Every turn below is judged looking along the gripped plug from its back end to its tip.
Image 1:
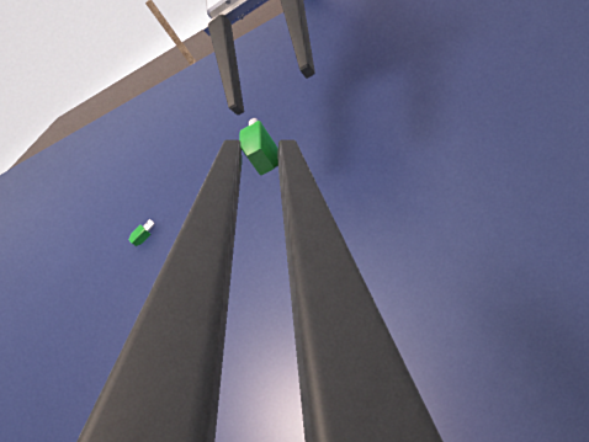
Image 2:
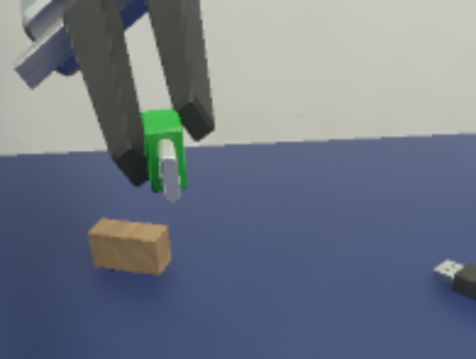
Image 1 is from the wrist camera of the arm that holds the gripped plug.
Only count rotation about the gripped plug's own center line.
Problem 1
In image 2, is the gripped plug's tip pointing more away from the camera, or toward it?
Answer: Toward
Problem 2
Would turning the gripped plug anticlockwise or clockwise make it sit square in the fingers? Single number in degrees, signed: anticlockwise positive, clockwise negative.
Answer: -31
